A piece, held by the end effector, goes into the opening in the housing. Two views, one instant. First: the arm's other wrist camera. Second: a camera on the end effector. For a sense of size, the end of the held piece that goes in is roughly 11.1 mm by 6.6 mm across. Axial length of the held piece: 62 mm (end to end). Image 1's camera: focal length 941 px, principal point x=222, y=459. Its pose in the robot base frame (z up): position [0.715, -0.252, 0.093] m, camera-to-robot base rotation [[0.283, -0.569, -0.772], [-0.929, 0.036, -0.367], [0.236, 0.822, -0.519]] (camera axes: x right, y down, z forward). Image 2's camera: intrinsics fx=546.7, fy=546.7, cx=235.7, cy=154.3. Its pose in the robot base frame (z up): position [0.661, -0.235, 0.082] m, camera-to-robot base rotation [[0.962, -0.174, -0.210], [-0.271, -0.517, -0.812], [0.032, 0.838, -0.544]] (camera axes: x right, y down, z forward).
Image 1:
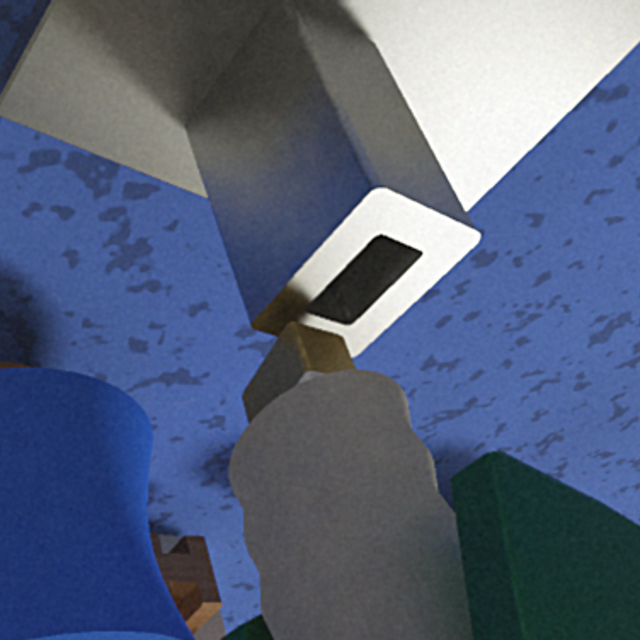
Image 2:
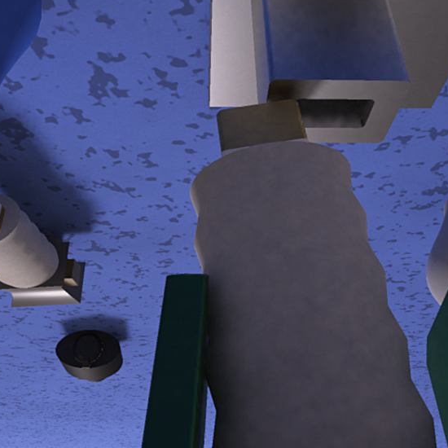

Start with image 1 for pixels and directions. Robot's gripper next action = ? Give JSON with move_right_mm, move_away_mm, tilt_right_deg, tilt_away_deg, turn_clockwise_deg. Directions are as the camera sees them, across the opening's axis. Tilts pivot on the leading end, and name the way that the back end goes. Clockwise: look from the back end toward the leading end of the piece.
{"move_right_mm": 9.7, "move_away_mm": -5.2, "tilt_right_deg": 0, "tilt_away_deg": 9, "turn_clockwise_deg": 8}
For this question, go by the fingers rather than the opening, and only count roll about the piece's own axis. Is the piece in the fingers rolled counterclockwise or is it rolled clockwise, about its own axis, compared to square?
Counterclockwise
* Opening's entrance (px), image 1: x=363, y=282
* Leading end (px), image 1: x=290, y=365
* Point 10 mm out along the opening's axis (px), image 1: x=397, y=361
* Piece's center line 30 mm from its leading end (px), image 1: x=373, y=616
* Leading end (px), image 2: x=257, y=120
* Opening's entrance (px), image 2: x=331, y=114
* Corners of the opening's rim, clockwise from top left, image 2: x=295, y=98, x=376, y=99, x=363, y=128, x=288, y=127
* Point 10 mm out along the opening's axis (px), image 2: x=340, y=173
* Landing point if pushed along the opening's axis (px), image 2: x=256, y=107
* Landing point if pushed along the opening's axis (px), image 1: x=284, y=348
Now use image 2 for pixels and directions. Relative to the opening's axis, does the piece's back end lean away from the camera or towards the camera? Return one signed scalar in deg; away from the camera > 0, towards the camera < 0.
-6.2
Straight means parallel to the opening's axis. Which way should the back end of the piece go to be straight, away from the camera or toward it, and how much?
Away from the camera, 6.2 degrees.
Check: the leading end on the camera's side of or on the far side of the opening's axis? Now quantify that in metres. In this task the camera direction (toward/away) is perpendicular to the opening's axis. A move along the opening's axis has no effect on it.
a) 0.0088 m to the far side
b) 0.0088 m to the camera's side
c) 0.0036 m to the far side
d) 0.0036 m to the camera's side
d
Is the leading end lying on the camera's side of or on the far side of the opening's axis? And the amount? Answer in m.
Camera's side, 0.0036 m
